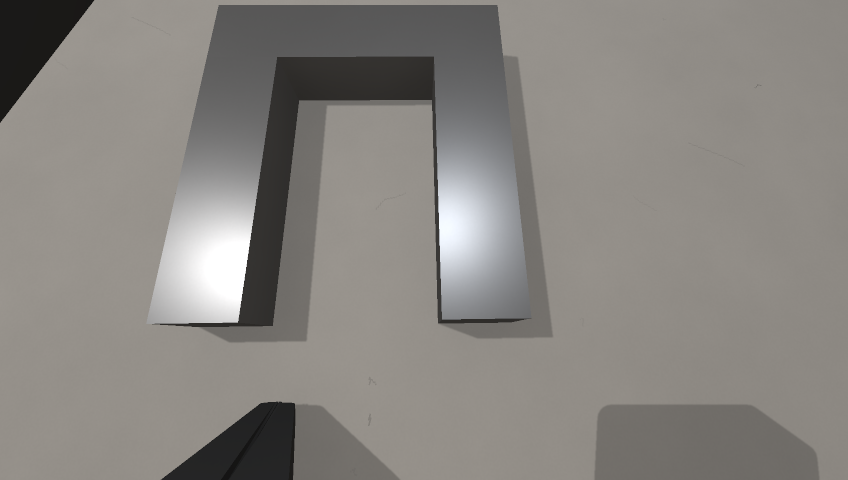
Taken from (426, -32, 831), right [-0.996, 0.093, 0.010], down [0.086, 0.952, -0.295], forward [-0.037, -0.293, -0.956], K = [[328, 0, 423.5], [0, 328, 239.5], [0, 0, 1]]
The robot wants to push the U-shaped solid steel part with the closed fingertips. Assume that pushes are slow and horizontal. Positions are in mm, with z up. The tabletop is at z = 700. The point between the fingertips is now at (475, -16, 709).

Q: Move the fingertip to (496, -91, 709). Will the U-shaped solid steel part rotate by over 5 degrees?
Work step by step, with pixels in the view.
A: The push goes from (279, 406) to (232, 205).
In the view, it goes mostly up.
The center of mass is at (358, 134). Projected to the push's height, it's at (359, 139).
The push's line passes left of the center of mass.
Pushing up, left of the center of mass, turns it clockwise.
Answer: Yes.
